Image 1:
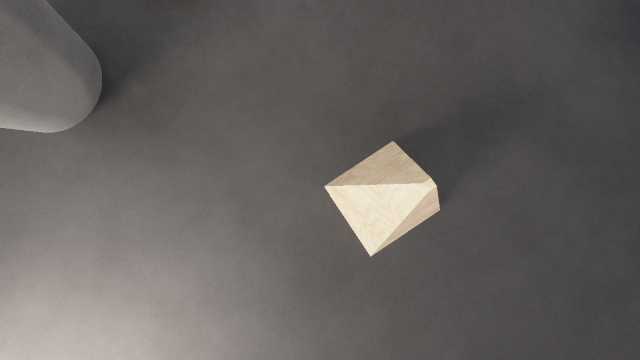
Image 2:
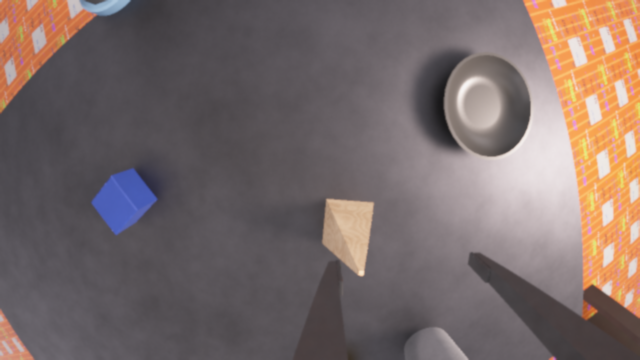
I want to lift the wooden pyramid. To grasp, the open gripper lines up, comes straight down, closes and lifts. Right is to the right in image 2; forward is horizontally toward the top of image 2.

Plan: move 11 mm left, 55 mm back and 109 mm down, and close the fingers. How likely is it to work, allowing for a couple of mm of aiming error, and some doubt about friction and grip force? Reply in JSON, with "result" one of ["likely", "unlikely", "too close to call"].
{"result": "likely"}

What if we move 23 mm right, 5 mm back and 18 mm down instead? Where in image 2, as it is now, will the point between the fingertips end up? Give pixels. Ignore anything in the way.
(441, 253)

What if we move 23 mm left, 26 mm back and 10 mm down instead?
(349, 304)

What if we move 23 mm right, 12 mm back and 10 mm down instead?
(445, 273)

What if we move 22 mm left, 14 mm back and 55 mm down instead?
(344, 243)
